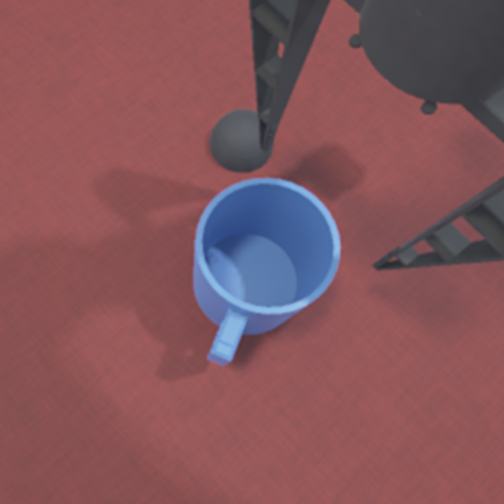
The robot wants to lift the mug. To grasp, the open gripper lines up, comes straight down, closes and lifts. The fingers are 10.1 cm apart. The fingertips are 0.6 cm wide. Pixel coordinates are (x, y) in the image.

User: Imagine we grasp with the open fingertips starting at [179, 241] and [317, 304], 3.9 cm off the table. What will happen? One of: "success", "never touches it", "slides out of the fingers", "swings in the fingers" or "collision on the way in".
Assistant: success
